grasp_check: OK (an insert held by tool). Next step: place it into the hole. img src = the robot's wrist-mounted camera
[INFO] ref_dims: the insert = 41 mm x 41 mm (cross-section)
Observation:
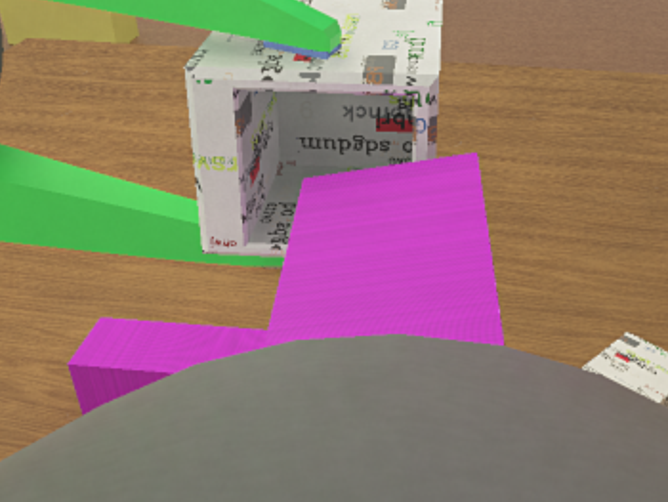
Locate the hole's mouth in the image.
(326, 174)
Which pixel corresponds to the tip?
(404, 240)
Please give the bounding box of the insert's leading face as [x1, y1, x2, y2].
[303, 152, 497, 319]
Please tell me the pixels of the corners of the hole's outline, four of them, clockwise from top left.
(236, 91), (413, 97), (409, 252), (247, 244)
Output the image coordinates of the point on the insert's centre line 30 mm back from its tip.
(402, 311)
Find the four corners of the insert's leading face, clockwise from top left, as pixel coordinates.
(303, 178), (476, 152), (497, 297), (338, 319)
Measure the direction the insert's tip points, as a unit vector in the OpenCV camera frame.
[0.03, -0.50, 0.87]
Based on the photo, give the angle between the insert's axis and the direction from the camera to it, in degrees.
30.8 degrees
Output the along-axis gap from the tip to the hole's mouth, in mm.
8.7 mm
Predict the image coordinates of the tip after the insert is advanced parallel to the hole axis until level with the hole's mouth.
(405, 223)
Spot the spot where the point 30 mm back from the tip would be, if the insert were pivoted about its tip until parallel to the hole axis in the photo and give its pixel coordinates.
(397, 309)
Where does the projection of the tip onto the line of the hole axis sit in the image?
(322, 190)
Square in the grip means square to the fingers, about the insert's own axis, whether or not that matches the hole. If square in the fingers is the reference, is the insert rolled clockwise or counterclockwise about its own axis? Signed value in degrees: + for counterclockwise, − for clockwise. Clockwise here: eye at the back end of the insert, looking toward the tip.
+10.9
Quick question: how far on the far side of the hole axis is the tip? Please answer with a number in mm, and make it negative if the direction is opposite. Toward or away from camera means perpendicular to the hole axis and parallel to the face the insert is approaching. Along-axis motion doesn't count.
+9.3
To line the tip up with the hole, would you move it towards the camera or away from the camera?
Towards
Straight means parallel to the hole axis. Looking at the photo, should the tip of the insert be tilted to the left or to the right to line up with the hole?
To the right.
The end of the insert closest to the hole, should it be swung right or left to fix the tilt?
It should be swung right.
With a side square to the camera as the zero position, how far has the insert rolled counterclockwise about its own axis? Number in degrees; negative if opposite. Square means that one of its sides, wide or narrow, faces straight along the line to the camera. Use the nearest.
+10.6
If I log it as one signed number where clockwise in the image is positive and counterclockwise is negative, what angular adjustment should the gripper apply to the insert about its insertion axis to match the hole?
10.9°
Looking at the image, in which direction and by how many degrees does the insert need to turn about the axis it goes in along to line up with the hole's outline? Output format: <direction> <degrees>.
clockwise 10.9
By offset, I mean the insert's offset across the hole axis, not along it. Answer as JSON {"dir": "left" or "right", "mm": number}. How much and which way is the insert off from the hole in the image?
{"dir": "right", "mm": 21.6}
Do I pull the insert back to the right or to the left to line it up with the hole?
left
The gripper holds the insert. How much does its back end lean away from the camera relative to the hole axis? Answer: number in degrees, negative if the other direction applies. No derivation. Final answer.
+0.8
